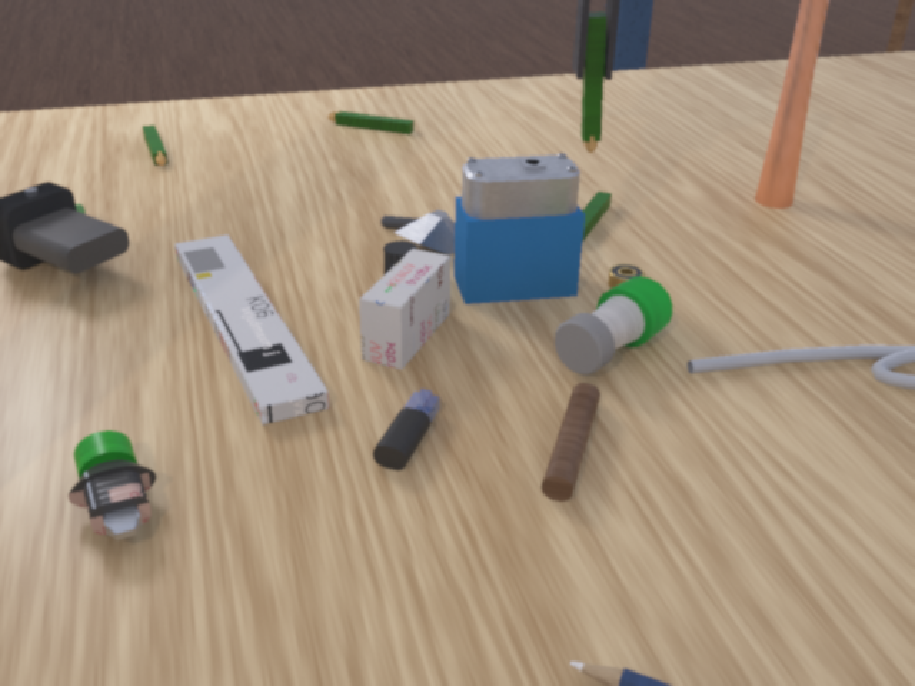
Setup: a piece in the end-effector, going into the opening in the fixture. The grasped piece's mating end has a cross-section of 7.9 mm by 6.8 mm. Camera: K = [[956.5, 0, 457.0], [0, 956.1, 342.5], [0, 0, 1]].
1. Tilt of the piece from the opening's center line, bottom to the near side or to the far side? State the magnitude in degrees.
far side, 3°
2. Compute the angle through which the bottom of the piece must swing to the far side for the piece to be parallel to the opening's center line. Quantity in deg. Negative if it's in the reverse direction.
-3
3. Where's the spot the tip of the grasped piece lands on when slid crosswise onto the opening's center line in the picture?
(533, 155)
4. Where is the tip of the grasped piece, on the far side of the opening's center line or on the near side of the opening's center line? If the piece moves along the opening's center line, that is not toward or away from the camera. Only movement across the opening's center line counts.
far side
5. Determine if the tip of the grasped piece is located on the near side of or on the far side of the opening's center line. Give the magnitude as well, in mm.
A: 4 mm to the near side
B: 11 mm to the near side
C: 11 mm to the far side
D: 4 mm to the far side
C
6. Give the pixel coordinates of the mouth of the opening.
(532, 161)
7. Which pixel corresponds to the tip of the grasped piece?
(590, 151)
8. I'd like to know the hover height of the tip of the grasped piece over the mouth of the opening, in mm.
3 mm
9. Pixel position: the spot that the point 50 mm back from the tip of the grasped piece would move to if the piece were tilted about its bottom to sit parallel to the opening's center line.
(600, 54)
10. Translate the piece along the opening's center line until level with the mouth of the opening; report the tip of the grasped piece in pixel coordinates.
(590, 157)
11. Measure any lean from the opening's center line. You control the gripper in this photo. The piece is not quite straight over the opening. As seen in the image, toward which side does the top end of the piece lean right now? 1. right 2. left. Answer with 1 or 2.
2
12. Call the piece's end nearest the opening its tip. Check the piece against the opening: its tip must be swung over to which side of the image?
Left
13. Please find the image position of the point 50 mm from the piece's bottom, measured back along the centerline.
(593, 55)
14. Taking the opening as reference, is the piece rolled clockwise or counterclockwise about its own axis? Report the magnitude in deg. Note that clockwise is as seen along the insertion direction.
Hard to tell from this view: somewhere between 23° clockwise and 20° counterclockwise. I'd look again from closer, or from another side.
